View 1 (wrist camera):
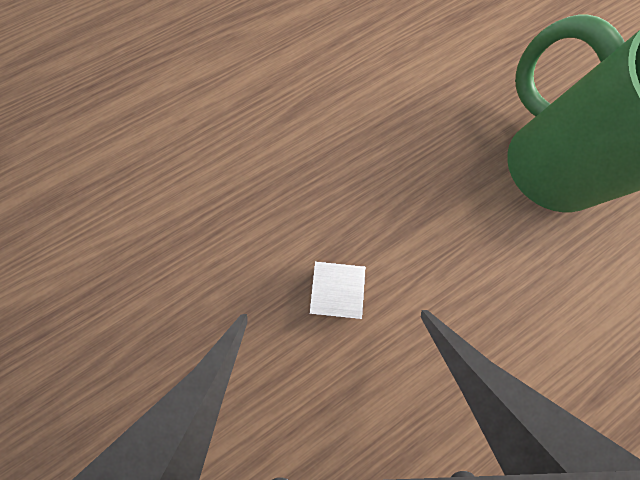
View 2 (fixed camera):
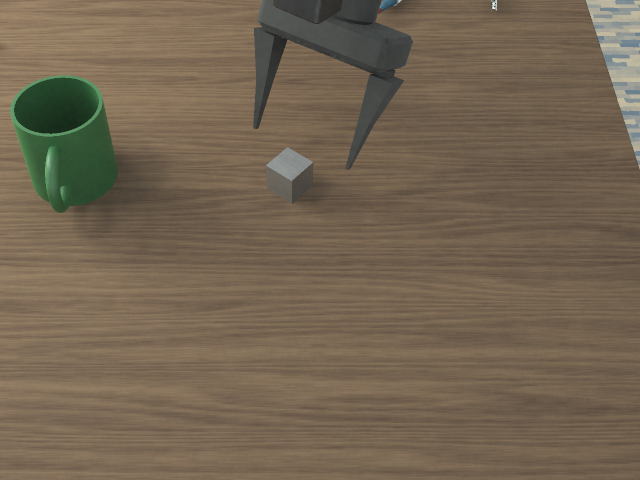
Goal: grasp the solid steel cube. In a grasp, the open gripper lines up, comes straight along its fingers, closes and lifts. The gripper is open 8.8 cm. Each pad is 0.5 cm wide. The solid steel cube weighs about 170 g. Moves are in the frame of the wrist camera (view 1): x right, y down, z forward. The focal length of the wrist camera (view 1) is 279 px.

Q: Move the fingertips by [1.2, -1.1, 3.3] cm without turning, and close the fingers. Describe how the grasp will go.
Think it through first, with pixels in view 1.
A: Open fingertips: [280, 285] and [420, 282]
Their height above the table: 0.7 cm
Way in: clear.
The fingers overlap it by 2.6 cm from their tips.
Width at the pads: 2.8 cm
Once gripped, the pads press on it head-on.
Weight: about 170 g
Center of mass: [336, 290]
The pads can hold that.
Answer: It's held firmly, and lifts cleanly.
